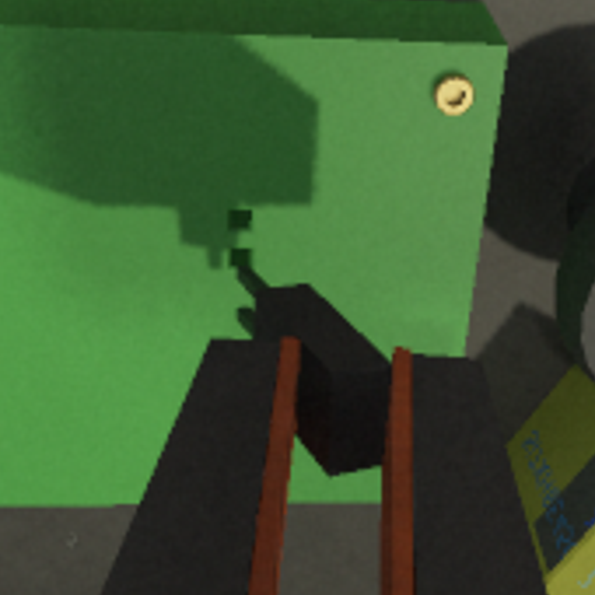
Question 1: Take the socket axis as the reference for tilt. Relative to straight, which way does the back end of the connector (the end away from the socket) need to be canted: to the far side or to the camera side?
Far side

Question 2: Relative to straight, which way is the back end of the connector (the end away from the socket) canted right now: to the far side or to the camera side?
Camera side

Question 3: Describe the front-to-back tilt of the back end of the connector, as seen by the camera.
Leaning toward the camera

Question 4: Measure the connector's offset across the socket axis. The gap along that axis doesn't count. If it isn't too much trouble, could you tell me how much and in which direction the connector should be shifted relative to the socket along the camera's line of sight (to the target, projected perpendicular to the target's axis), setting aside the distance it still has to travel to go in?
3 mm toward the camera

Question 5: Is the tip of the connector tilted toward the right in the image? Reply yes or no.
no

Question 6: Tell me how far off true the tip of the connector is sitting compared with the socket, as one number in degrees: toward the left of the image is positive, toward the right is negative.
19.2°
